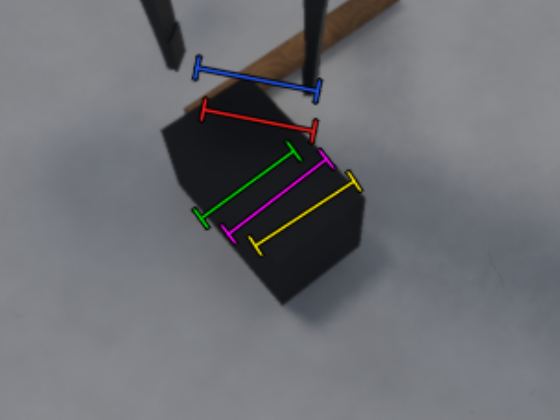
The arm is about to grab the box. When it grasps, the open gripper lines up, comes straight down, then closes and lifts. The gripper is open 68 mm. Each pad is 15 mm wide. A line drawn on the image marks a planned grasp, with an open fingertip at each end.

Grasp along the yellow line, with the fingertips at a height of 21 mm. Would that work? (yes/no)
no
